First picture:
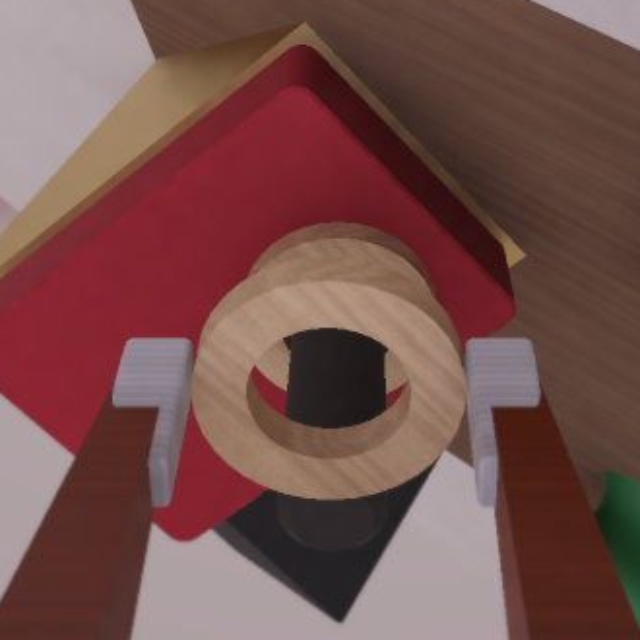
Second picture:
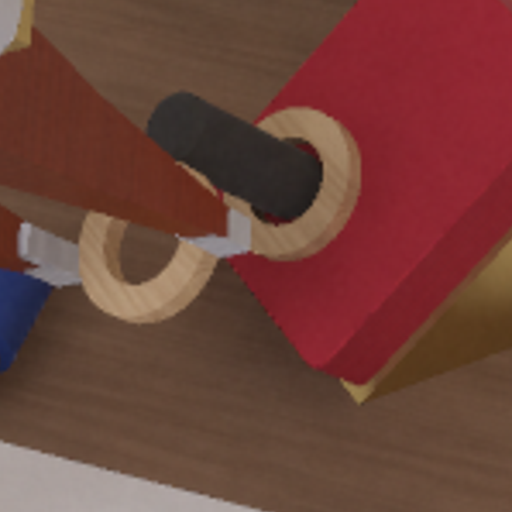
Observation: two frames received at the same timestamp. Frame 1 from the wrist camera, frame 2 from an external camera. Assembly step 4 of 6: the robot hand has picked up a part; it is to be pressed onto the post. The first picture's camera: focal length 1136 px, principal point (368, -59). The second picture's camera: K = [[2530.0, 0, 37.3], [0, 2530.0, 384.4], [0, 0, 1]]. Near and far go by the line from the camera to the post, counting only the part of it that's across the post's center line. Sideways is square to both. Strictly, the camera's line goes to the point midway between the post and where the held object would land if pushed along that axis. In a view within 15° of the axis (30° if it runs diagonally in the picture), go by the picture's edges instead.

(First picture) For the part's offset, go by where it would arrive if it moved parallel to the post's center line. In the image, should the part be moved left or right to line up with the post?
Right

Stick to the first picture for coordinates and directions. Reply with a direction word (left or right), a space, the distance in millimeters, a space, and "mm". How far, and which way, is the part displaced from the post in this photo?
left 1 mm

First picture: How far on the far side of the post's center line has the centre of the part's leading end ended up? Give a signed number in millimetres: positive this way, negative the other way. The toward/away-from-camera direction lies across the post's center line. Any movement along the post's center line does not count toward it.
-28

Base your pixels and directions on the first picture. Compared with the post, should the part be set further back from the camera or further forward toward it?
Further back

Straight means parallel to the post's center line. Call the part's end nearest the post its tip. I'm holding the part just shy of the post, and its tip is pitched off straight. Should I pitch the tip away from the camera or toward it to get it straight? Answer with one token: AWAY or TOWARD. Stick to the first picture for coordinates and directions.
AWAY
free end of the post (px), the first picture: (331, 518)
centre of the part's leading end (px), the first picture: (329, 366)
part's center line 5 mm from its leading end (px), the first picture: (328, 393)
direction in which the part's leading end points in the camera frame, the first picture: [0.00, -0.35, 0.94]
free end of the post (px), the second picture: (169, 124)
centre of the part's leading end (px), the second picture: (157, 244)
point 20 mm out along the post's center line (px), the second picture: (110, 95)
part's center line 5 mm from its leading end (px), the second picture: (143, 237)
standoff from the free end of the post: 2 mm
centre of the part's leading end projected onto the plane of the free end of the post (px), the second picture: (162, 246)
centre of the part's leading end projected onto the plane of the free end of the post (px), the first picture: (330, 357)
